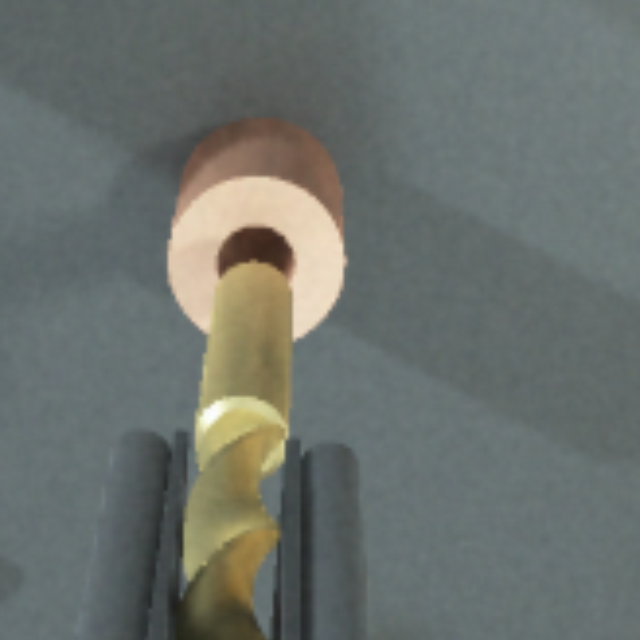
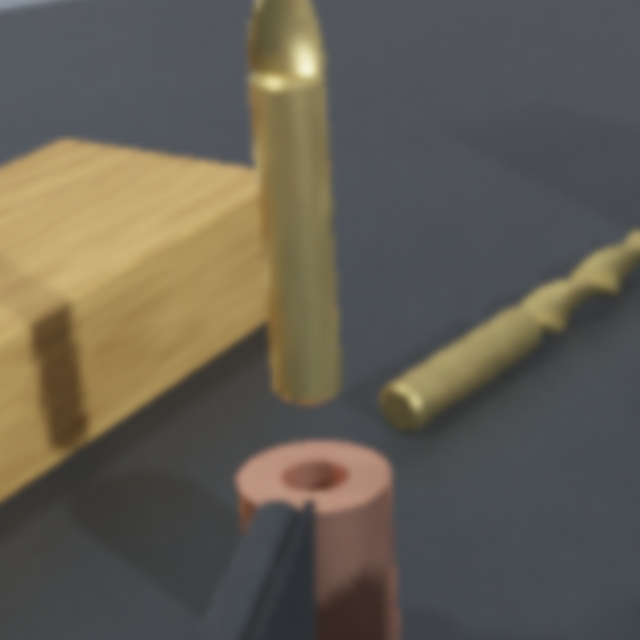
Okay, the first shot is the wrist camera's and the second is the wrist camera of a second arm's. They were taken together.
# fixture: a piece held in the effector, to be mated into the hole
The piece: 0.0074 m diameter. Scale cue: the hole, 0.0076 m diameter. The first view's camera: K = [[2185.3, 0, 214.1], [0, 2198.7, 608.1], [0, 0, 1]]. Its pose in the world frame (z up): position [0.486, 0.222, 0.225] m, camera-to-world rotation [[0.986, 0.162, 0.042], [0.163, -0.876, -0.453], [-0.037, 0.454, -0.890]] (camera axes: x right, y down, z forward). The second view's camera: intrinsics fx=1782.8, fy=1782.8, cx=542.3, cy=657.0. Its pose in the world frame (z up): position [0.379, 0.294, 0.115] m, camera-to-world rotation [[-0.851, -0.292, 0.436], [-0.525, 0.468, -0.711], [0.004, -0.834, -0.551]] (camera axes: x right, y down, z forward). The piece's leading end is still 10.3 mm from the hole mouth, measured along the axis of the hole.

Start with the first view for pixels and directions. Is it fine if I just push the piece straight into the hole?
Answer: Yes. It's lined up and straight, so push it straight in.
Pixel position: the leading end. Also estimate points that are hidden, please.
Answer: (253, 298)
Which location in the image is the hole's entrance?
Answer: (256, 263)
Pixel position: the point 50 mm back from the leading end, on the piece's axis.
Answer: (233, 528)
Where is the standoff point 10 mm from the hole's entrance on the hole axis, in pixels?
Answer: (253, 297)
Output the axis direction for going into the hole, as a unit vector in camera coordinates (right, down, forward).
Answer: [0.04, -0.45, 0.89]
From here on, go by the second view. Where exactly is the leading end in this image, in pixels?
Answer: (307, 392)
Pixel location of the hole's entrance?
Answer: (314, 476)
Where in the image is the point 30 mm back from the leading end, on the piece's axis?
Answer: (289, 115)
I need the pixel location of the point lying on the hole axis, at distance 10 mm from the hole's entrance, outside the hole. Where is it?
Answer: (308, 394)
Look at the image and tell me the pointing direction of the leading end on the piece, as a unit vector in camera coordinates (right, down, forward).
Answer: [-0.01, 0.83, 0.55]
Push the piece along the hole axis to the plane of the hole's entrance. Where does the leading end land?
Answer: (314, 476)
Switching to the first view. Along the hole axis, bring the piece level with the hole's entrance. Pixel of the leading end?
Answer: (255, 262)
